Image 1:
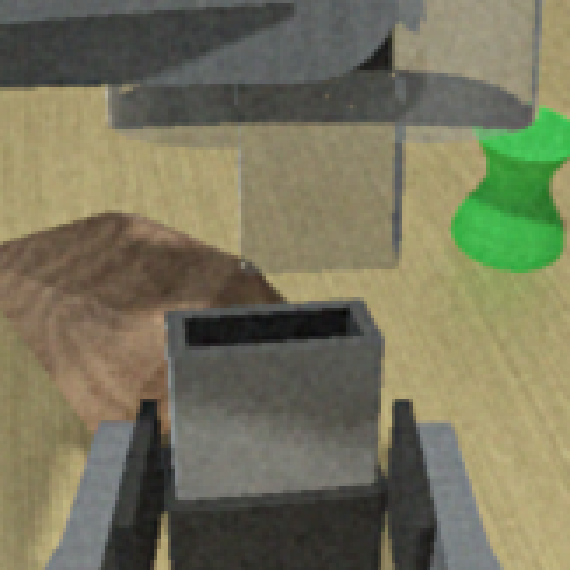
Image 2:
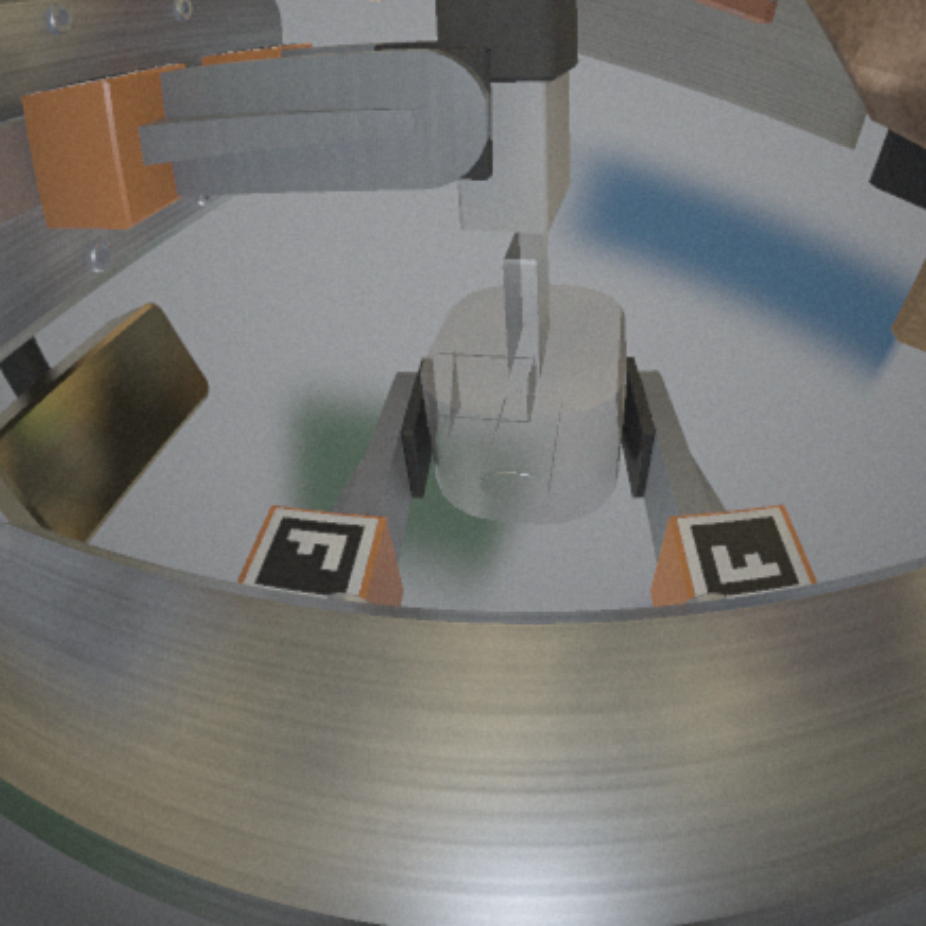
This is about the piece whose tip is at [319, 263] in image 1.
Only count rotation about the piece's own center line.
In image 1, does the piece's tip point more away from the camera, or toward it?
Away
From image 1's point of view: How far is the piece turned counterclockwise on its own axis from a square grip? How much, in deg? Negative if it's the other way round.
8
